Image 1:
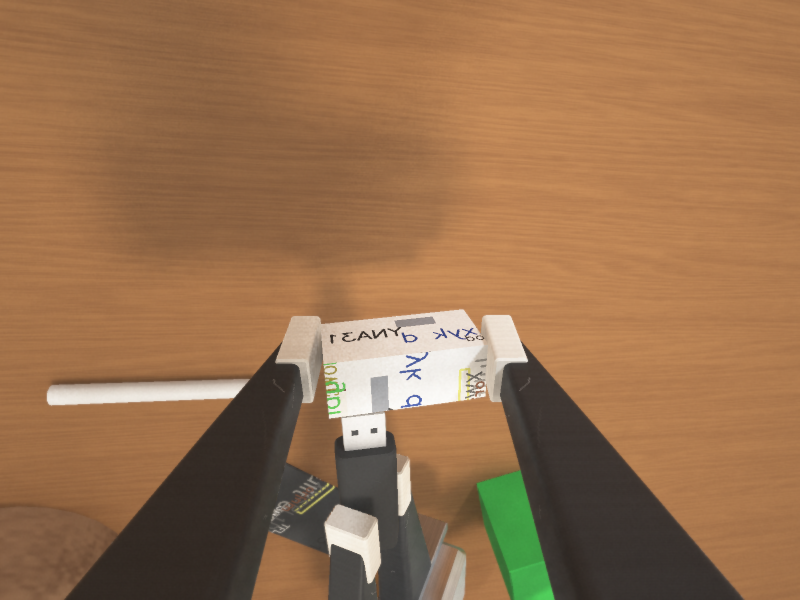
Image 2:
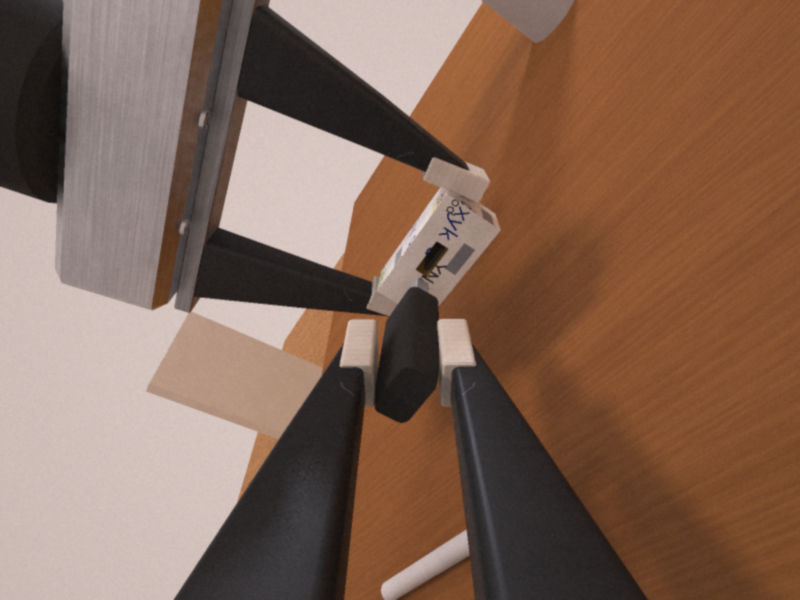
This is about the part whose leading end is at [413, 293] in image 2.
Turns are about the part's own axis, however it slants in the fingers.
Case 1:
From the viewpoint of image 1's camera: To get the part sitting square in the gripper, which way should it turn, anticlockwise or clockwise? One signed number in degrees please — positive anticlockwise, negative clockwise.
-32
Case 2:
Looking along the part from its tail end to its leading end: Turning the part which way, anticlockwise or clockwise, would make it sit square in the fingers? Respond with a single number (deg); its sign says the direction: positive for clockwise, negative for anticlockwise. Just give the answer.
-32
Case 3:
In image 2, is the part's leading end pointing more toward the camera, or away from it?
Away
